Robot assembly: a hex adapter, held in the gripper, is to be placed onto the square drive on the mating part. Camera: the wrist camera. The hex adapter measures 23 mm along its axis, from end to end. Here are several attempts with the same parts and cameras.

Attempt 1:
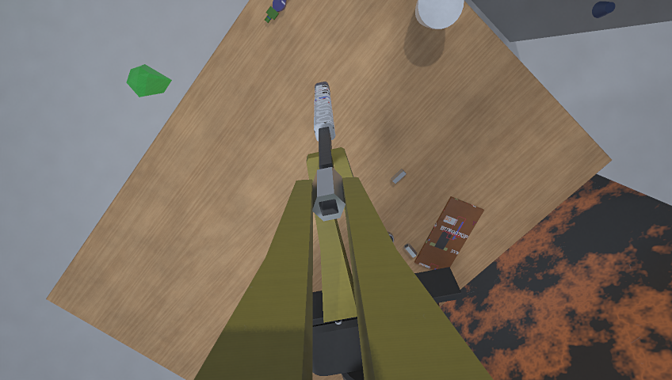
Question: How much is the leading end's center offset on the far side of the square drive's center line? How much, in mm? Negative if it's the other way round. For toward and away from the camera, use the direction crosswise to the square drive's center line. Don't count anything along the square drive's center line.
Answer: -0.1
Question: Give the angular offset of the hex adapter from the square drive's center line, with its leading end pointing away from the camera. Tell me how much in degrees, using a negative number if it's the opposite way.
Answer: 0.0
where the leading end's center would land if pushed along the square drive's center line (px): (326, 169)
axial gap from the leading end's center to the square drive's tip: 9.4 mm

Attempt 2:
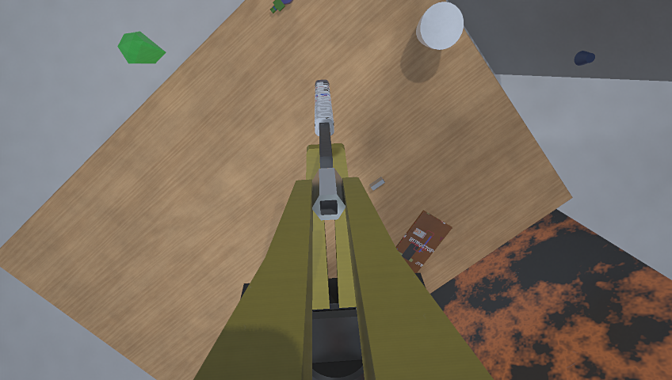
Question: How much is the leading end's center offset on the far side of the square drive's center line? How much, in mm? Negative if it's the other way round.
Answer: 0.0
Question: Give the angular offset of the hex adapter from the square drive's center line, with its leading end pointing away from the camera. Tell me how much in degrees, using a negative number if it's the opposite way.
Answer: 0.0
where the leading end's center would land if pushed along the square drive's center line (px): (326, 162)
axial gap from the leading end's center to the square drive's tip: 17.9 mm

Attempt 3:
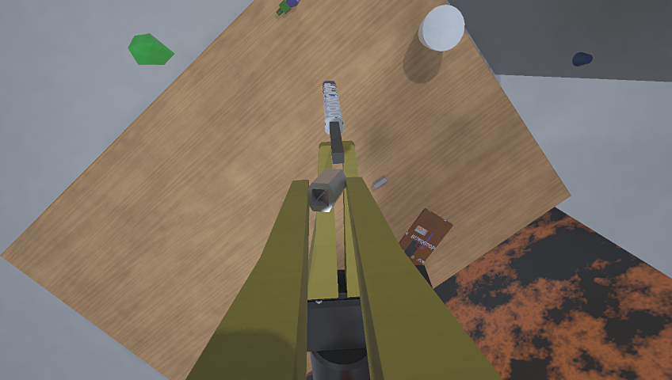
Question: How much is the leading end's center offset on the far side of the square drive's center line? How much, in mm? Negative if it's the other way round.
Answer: -3.1
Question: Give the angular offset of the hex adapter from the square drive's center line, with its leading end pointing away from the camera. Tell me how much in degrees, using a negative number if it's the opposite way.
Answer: 14.0
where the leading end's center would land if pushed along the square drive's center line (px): (332, 153)
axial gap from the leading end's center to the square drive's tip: 30.6 mm

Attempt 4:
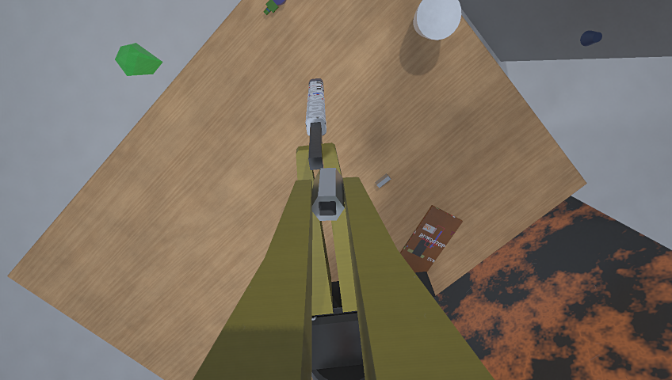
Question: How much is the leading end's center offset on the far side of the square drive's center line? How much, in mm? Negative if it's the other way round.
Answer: 2.3
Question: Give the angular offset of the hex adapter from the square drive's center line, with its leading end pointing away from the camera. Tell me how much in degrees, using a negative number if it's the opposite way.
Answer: -1.4
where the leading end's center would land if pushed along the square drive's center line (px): (328, 167)
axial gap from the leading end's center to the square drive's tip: 11.7 mm

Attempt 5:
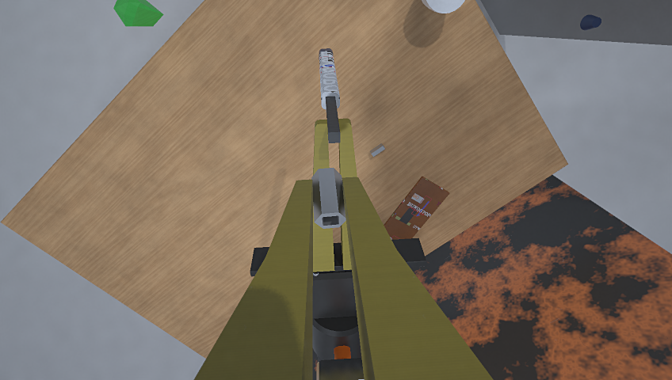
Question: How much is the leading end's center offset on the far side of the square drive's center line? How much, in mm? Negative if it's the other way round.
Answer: 1.0
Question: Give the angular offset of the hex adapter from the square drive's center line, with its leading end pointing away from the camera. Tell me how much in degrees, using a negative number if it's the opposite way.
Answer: -17.4
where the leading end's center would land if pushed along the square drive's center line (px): (324, 140)
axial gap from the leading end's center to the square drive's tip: 33.8 mm

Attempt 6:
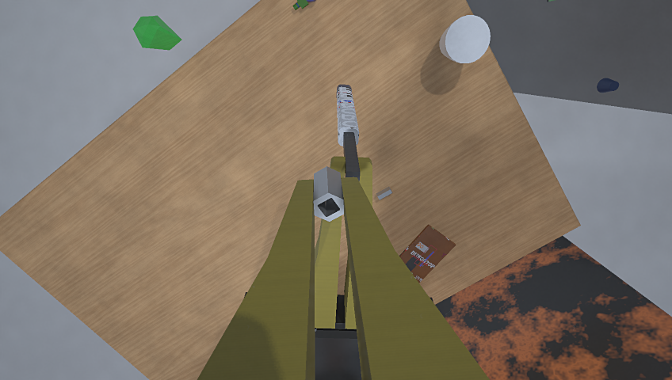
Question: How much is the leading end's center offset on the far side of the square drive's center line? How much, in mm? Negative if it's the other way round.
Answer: -1.1
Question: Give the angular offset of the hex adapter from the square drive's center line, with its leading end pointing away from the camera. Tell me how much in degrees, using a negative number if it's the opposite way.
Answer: -0.1
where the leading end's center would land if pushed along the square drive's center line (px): (327, 176)
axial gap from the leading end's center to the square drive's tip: 2.7 mm

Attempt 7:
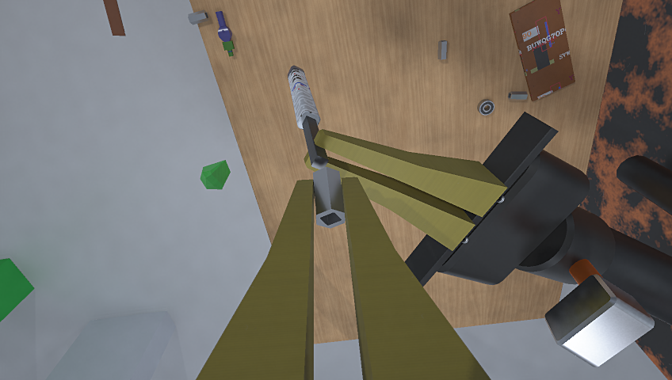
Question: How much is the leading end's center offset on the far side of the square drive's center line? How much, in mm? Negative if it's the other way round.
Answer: 0.7
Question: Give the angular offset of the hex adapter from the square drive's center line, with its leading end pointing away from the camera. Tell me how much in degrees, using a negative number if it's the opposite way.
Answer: -14.7
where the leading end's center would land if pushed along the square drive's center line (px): (322, 163)
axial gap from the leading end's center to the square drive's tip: 11.8 mm

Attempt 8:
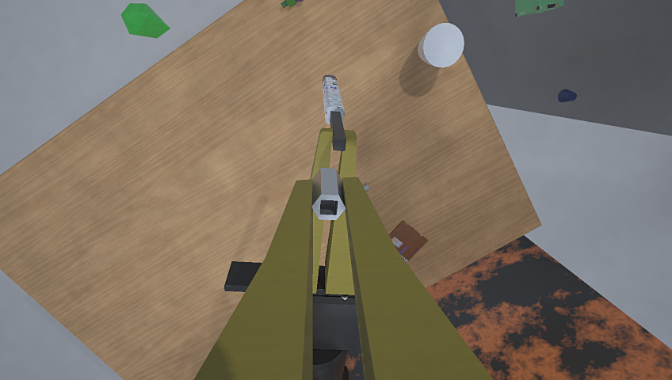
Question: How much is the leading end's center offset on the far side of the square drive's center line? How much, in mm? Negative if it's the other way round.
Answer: 4.4
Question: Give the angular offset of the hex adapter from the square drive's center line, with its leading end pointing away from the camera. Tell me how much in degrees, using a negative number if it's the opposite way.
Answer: -1.1
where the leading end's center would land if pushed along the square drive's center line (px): (325, 154)
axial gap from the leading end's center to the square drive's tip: 28.2 mm
